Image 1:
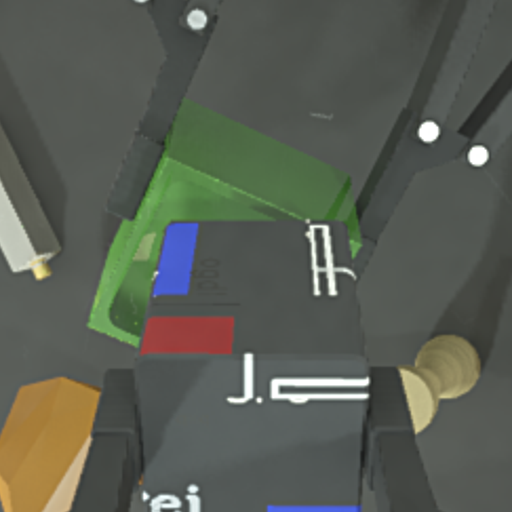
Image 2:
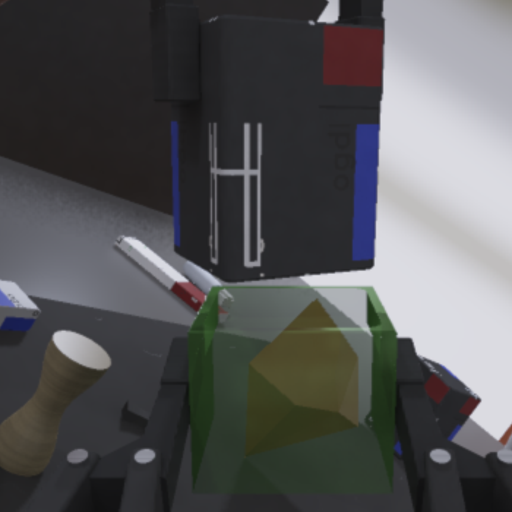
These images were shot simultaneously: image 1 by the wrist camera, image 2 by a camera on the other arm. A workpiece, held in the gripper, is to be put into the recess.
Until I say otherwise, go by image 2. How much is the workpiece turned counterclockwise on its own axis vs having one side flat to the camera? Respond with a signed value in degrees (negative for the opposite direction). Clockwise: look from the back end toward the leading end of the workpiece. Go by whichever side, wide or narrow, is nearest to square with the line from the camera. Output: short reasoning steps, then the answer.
Across its leading end, its midline runs from [198, 266] to [335, 255]
Square to the camera, that would run from [194, 260] to [345, 261]
So it's rolled about 25° counterclockwise
Final answer: 25
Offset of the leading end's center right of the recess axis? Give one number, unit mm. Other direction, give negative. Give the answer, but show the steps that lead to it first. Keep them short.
Leading end at [270, 260], recess at [292, 305]
Gap along the axis ≈ 15.0 mm
Pushed straight in, it lands at [270, 313]
Its miss has a component of 22.0 px left
Scale that way ≈ 3.48 px/mm
Offset = 22.0 / 3.48 = 6.3 mm
Final answer: -6.3
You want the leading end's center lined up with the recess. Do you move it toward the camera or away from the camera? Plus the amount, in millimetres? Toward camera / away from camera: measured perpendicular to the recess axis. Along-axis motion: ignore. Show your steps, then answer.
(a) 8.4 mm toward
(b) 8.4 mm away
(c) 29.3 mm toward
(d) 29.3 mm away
Image 2: leading end at [270, 260], recess at [292, 305]
Image 1: leading end at [256, 299], recess at [220, 287]
Let g be the gap along the axis, d the offset away from image 2's camera, and s the offset to the right in image 2
s ≈ -6.3 mm
In image 2 it looks 12.5 mm out along the axis: 0.97 g + 0.24 d = 12.5
In image 1 it looks 2.3 mm out along the axis: 0.49 g + 0.82 d - 0.3 s = 2.3
Solving: g = 15.0 mm, d = -8.4 mm
Final answer: b
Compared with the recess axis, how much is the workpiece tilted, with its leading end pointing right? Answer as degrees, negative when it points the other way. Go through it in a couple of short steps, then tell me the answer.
Leading end at [270, 260]
50 mm back along its center line: [271, 73]
If it were straight, that would be at [268, 73]
The difference has a component of 2.6 px right
At about 3.81 px/mm, that's 2.6 / 3.81 = 0.7 mm
Its back end leans asin(0.7 / 50) = 1° that way, so its leading end points left
Final answer: -1
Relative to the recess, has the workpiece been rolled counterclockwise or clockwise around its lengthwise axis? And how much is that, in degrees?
Counterclockwise, 26 degrees
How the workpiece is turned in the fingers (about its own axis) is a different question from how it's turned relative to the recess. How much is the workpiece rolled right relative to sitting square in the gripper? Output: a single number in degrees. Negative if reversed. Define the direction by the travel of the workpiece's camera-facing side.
0
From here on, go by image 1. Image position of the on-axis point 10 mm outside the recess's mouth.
[219, 306]
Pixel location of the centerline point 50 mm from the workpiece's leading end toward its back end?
[252, 419]
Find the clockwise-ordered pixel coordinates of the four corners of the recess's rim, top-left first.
[173, 173], [344, 250], [262, 387], [102, 322]
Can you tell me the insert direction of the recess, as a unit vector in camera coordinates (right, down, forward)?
[0.02, -0.51, 0.86]
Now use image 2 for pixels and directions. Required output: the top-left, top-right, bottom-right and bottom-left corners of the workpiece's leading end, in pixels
[175, 252], [302, 243], [374, 269], [226, 283]
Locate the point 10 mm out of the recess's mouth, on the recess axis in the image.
[292, 272]
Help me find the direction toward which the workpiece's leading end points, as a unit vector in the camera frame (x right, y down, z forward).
[-0.01, 0.98, 0.22]
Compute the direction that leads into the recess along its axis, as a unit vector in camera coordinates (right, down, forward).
[0.00, 0.98, 0.20]
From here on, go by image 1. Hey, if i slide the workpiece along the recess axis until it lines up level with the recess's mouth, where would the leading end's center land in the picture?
[256, 270]
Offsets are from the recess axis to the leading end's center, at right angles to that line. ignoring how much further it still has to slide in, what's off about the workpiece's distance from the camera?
it's too close
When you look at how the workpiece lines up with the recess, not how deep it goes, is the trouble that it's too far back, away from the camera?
No
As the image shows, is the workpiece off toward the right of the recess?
Yes
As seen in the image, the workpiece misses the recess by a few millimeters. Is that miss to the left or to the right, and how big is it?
To the right, 9.1 mm
